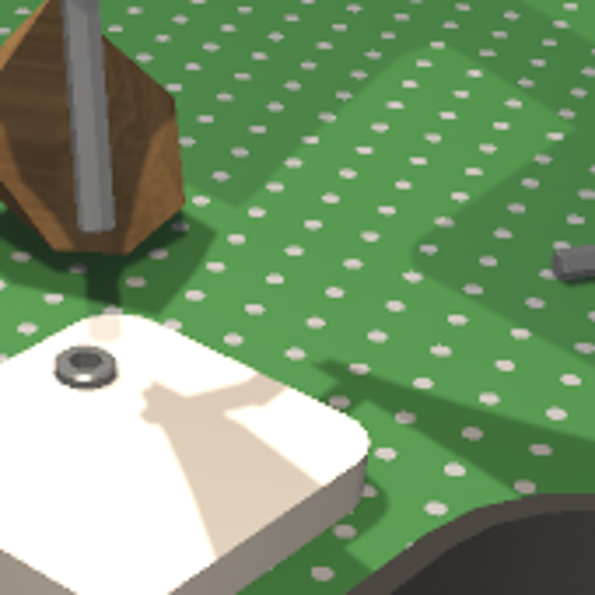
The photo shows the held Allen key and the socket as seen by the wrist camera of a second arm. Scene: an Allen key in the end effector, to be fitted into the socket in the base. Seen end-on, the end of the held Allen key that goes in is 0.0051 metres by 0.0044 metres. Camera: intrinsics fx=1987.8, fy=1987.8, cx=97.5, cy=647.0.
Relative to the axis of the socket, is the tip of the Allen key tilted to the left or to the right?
right
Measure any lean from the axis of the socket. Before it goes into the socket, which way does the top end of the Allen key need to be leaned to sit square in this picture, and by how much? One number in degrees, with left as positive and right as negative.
-5°
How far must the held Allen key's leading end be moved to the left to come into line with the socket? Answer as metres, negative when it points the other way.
0.001
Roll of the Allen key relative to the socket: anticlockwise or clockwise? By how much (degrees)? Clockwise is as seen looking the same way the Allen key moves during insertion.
Can't tell exactly from this view: somewhere between 27 deg clockwise and 16 deg anticlockwise. I'd look again from closer, or from another side.
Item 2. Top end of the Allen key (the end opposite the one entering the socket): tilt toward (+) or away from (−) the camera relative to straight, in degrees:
-23°
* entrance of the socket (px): [85, 360]
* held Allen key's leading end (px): [96, 230]
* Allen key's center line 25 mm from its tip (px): [82, 35]
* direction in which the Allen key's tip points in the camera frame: [0.07, 0.95, 0.30]
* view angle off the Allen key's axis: 85 deg
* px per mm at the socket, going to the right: 7.0
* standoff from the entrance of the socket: 0.022 m
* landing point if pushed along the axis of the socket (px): [93, 373]
